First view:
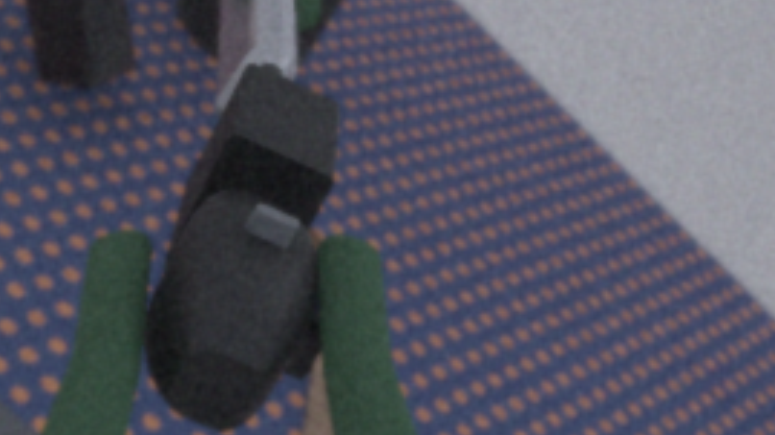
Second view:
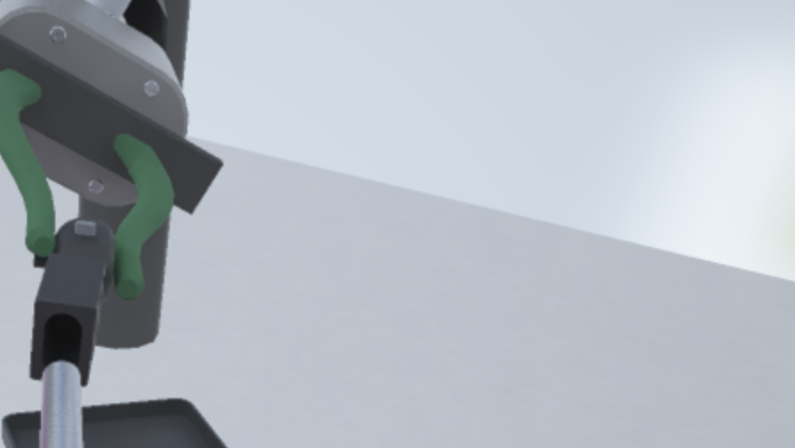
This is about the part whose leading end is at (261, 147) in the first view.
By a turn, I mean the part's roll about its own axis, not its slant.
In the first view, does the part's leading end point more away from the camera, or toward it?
Away
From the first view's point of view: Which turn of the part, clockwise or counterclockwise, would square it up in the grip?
Counterclockwise
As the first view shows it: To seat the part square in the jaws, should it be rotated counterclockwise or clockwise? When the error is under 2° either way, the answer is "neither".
Counterclockwise
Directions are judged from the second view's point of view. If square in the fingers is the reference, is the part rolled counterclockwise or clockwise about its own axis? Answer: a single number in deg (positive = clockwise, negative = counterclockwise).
-23
